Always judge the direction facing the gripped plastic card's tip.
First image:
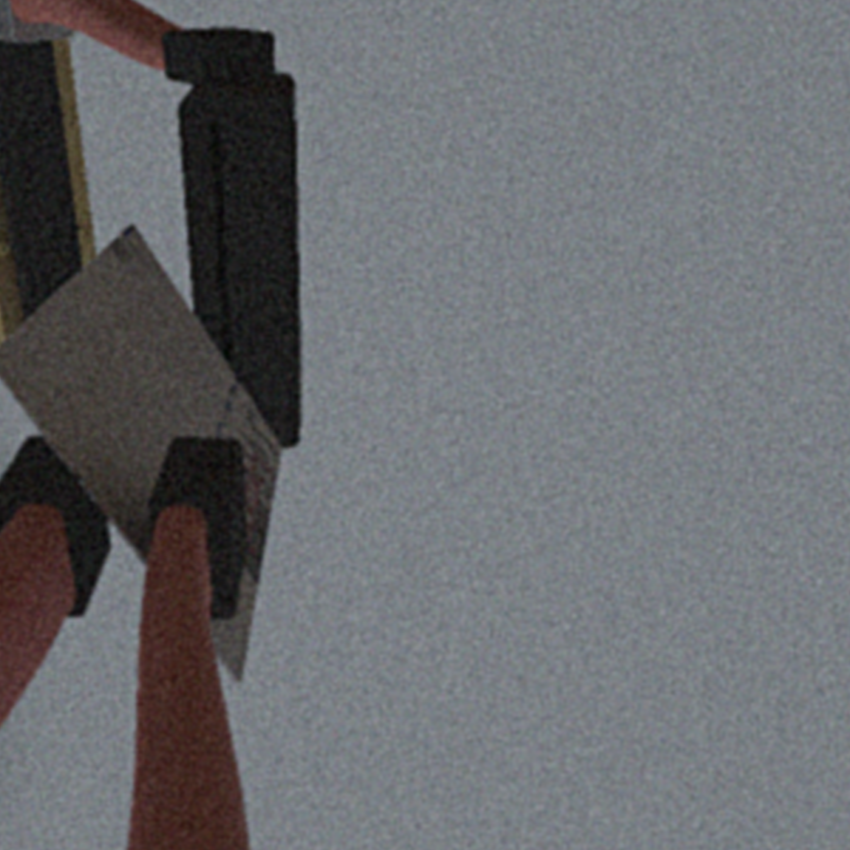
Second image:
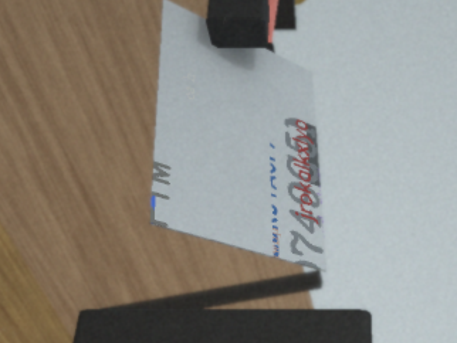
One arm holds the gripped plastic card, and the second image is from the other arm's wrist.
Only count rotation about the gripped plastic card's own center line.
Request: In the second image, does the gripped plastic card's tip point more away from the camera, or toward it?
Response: toward
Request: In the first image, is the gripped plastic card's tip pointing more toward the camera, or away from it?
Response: away
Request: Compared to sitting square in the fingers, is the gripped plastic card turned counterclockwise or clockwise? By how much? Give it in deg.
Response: clockwise, 31°
